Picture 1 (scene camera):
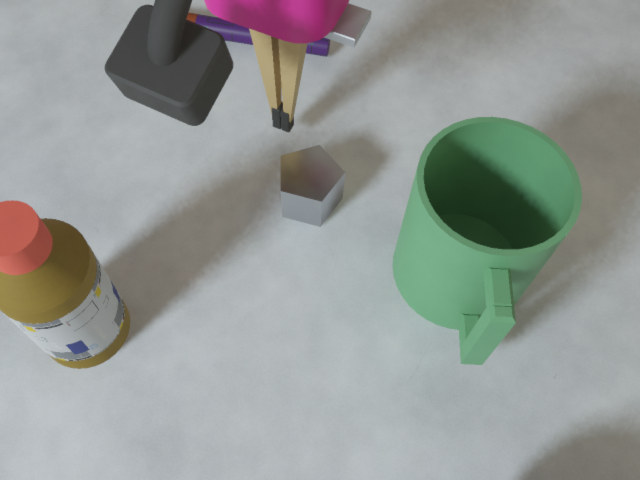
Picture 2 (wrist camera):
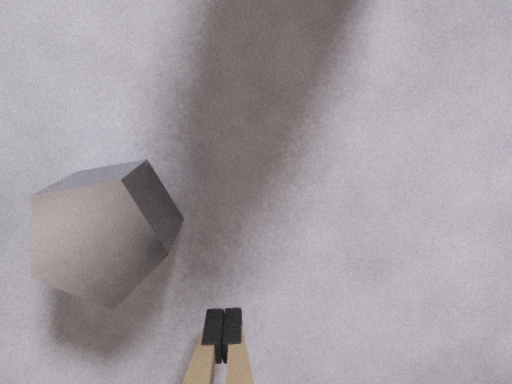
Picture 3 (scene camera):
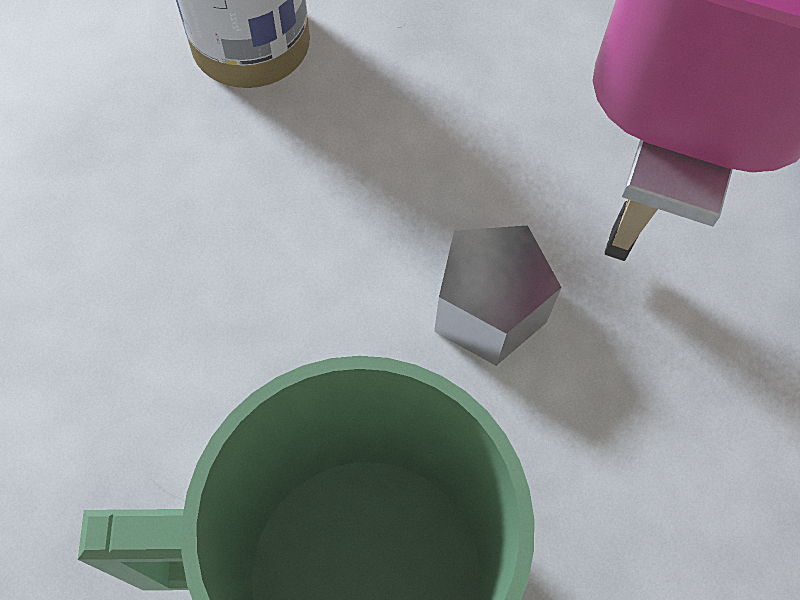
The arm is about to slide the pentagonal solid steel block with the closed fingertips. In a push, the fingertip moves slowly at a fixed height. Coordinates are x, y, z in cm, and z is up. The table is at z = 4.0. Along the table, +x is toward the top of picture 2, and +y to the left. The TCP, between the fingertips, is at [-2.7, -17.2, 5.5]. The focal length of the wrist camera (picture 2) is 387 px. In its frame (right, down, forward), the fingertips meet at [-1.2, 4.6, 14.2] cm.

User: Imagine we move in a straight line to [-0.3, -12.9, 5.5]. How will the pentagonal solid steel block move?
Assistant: It slides, and turns clockwise by about 40° (seen from above).

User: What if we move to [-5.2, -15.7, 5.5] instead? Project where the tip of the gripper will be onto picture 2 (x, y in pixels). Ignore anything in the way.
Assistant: [185, 376]
